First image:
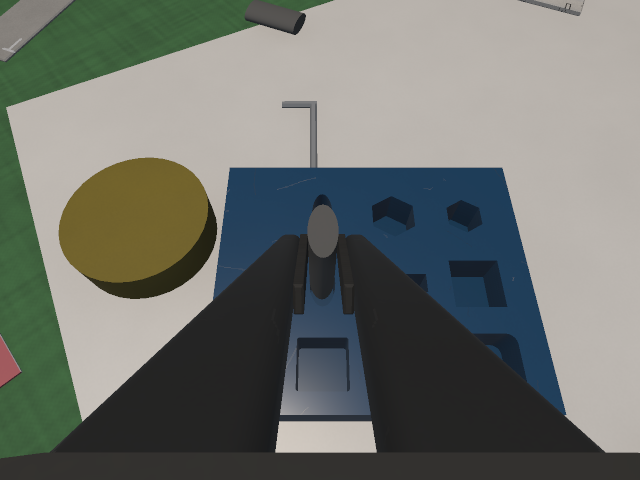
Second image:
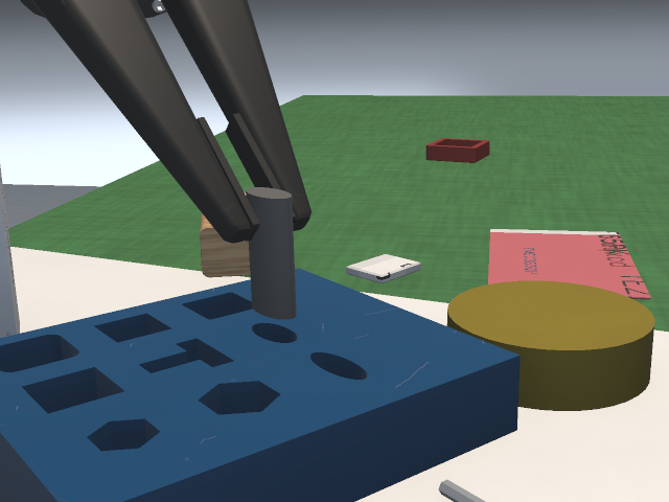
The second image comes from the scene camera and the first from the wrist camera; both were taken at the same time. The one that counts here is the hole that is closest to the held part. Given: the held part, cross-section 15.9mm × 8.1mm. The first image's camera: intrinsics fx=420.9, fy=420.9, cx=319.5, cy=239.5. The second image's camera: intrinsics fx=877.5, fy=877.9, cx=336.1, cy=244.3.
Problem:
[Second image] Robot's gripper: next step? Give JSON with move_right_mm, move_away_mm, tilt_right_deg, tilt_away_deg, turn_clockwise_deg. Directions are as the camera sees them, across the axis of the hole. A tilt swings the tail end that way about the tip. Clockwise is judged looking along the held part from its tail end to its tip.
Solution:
{"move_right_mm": -0.2, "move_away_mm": -0.1, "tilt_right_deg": 0, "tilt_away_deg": 0, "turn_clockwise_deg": 0}
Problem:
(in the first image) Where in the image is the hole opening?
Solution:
(322, 283)
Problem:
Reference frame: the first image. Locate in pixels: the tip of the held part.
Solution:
(321, 276)
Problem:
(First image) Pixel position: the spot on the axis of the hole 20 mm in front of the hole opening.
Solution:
(322, 256)
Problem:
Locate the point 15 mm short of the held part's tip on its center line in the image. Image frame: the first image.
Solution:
(322, 255)
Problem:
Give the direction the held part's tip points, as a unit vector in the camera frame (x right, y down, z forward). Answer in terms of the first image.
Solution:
[-0.01, 0.48, 0.88]
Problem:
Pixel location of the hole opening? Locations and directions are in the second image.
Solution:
(274, 332)
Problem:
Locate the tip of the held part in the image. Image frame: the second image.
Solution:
(273, 310)
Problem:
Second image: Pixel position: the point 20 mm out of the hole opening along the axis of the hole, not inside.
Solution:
(270, 255)
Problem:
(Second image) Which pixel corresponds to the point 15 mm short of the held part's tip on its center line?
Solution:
(271, 252)
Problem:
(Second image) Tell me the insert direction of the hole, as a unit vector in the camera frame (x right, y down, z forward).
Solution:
[0.02, 0.96, 0.27]
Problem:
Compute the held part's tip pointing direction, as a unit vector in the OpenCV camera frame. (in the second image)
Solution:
[0.02, 0.96, 0.27]
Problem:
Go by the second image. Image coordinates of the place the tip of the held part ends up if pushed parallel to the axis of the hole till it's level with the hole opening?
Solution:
(274, 332)
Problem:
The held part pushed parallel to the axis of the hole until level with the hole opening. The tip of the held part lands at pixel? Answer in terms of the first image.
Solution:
(321, 283)
